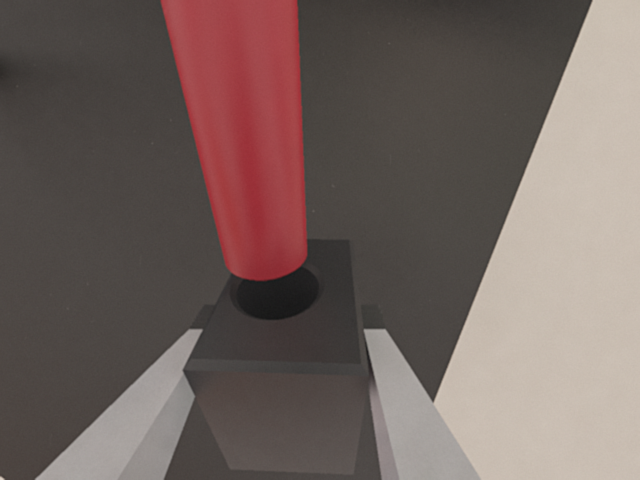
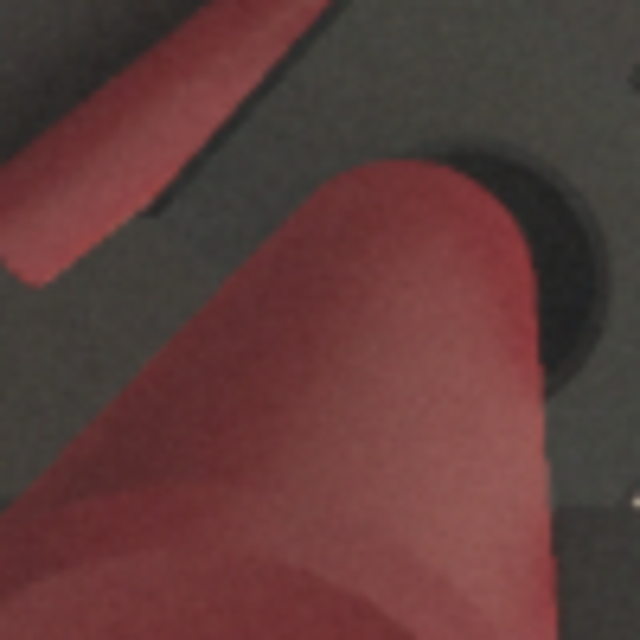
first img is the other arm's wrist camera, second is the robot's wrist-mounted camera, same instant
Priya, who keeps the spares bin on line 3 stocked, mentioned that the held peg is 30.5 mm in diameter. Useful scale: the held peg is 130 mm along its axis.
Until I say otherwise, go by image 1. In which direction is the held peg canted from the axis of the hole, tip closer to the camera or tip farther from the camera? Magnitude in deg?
0 deg
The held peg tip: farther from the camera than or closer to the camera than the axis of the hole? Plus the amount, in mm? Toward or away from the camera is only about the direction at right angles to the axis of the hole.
6.6 mm farther
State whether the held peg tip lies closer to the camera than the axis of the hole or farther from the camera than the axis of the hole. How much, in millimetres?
6.6 mm farther
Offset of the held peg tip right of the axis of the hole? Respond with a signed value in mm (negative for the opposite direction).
-2.6
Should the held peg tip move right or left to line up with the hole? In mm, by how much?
2.6 mm right
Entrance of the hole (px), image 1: (278, 284)
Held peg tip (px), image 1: (267, 257)
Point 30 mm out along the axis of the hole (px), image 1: (269, 213)
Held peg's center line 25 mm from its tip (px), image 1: (259, 197)
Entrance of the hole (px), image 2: (465, 282)
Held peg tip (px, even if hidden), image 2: (402, 288)
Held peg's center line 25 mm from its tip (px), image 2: (386, 332)
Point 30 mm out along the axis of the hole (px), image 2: (457, 332)
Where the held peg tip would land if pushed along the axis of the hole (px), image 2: (407, 276)
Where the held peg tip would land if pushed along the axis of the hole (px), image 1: (269, 274)
